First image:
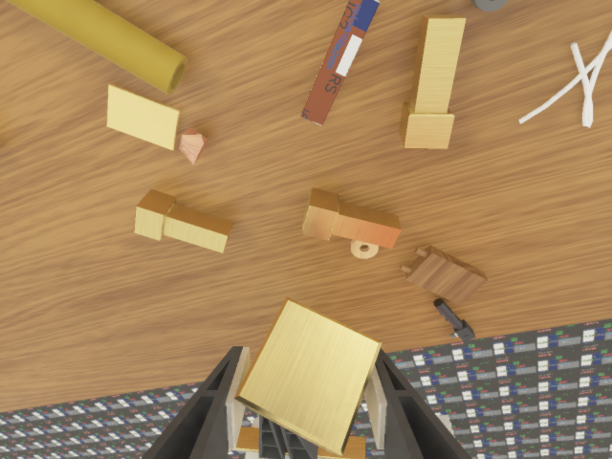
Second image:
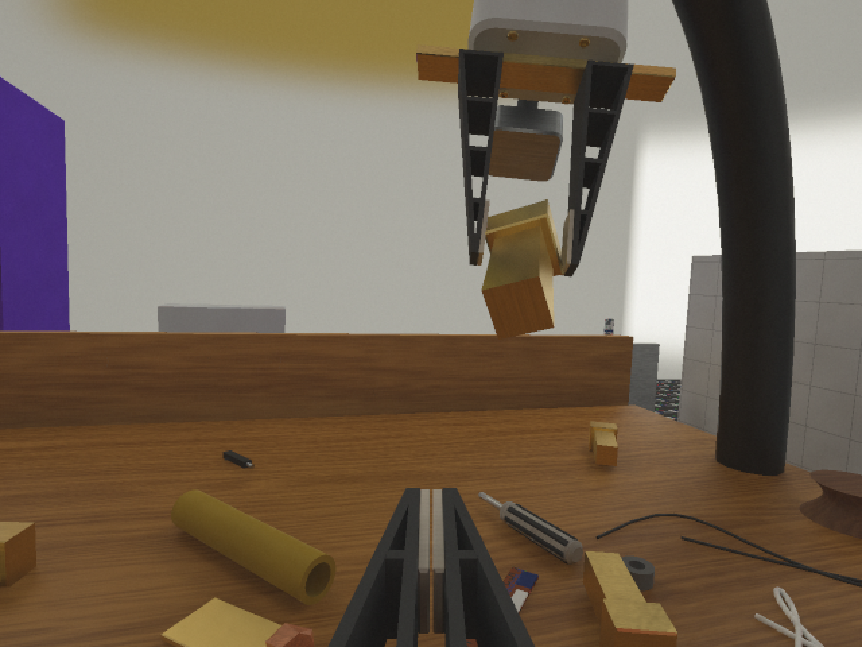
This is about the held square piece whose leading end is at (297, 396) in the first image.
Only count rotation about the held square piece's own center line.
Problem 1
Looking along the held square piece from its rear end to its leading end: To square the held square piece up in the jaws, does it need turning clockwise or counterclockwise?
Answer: counterclockwise
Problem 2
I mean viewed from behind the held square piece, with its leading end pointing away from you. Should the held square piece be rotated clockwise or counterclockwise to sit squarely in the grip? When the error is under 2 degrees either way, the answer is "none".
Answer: counterclockwise
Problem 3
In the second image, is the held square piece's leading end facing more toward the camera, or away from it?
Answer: toward
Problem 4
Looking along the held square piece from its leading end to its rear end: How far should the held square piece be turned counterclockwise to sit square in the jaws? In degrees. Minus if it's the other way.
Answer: -25.0
